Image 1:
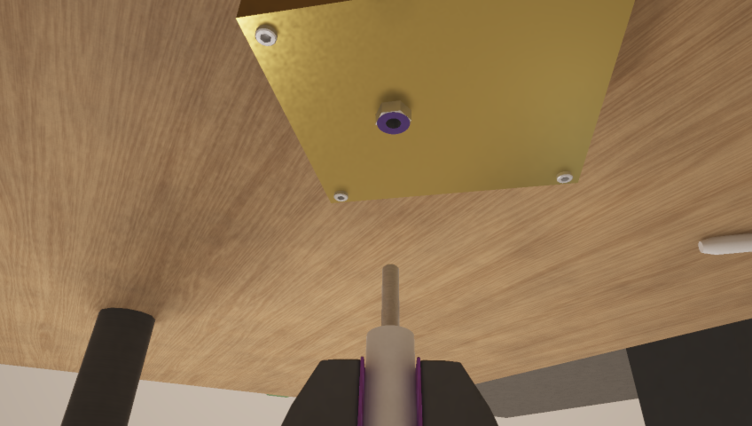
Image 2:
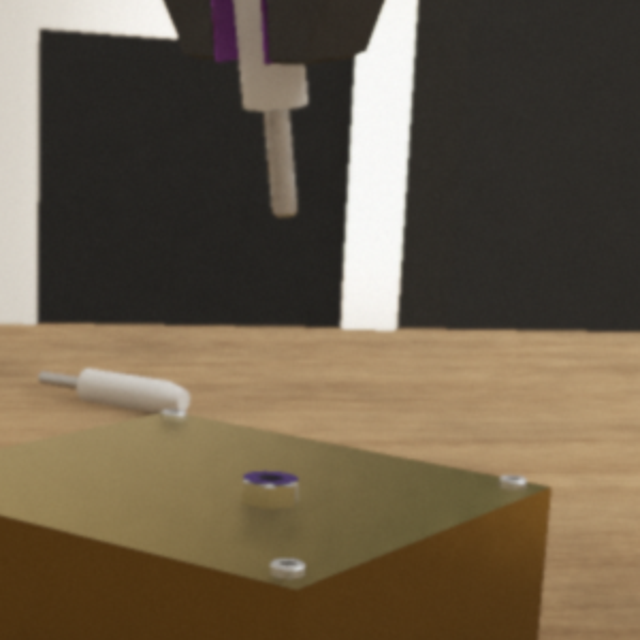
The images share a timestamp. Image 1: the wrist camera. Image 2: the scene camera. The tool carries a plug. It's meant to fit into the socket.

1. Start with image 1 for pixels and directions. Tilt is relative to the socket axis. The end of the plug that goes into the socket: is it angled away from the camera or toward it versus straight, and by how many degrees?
Away from the camera, 10.7°

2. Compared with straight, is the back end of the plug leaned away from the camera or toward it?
Toward the camera

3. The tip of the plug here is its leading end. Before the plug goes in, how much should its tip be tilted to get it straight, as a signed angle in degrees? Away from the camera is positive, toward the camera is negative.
-10.7°
